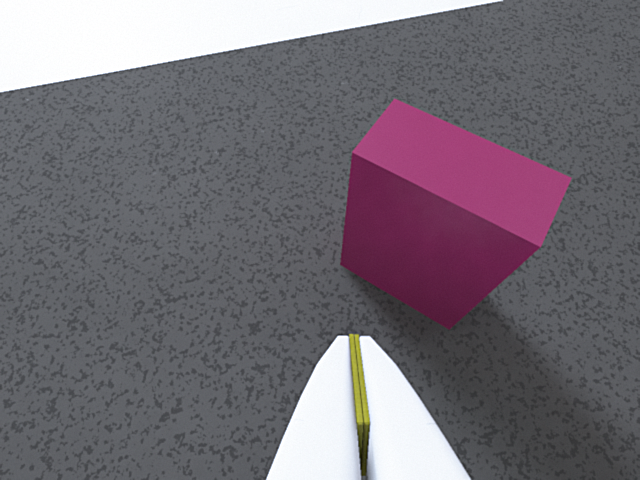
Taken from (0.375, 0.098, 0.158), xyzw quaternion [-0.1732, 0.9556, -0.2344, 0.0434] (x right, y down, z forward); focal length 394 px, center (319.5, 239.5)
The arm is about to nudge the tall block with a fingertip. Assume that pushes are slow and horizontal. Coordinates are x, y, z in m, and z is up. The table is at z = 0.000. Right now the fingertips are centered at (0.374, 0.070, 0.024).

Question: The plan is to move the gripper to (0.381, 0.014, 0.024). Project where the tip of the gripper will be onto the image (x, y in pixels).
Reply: (382, 213)

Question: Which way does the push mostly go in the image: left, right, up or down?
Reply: up

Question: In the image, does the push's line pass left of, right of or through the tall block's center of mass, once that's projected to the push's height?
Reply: Left of it

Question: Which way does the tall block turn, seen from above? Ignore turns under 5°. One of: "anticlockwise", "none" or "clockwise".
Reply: clockwise

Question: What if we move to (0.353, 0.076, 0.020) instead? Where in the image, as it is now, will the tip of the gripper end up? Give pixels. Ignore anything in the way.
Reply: (408, 400)

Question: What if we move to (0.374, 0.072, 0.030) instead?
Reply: (352, 357)

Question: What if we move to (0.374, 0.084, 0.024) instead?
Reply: (339, 398)
